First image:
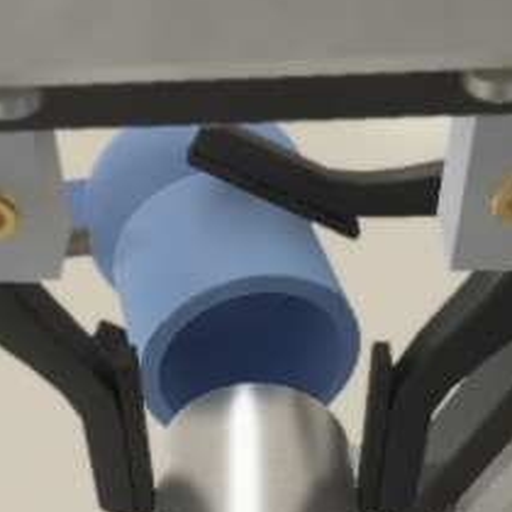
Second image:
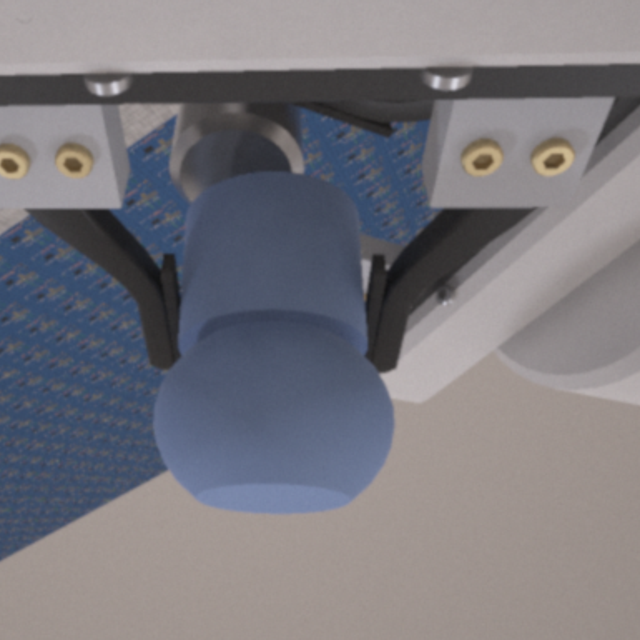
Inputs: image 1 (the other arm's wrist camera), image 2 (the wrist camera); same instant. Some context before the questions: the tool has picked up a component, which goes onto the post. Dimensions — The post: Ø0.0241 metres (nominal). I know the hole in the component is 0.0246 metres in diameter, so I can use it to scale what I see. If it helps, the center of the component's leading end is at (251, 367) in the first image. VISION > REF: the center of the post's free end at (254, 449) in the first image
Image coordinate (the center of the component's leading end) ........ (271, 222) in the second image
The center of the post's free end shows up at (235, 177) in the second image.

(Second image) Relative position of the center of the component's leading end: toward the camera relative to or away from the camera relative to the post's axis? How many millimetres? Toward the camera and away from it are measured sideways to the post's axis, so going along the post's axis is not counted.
Away, 3.5 mm
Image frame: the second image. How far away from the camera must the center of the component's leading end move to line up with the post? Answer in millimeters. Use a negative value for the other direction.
-3.5
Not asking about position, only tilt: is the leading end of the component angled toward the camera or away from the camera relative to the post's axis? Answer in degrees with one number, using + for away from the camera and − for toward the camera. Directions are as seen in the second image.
-15.0
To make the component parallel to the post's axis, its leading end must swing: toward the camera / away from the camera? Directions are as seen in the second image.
Away
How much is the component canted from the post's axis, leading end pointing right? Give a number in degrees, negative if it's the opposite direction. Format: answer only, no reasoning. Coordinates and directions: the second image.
-1.4
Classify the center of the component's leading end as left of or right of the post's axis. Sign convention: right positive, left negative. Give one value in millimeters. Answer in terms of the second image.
6.5
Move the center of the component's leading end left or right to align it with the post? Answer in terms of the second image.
Left
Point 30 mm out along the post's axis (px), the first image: (252, 321)
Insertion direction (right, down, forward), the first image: [-0.06, 0.60, -0.80]
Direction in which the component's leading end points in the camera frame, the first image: [0.17, 0.68, -0.71]
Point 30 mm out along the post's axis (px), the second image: (227, 304)
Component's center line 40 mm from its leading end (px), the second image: (272, 450)
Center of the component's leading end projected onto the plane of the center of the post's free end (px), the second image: (271, 194)
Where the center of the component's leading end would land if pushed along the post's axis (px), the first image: (251, 403)
